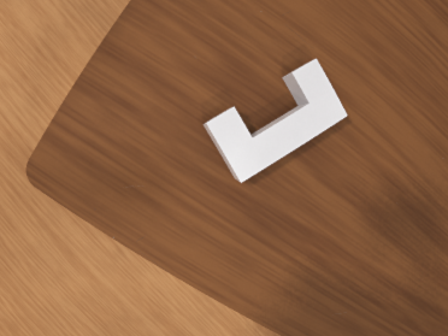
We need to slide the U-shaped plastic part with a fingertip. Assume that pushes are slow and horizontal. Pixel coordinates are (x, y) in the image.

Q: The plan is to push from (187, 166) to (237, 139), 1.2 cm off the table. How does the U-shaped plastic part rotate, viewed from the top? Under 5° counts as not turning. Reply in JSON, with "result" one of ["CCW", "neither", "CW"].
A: {"result": "neither"}
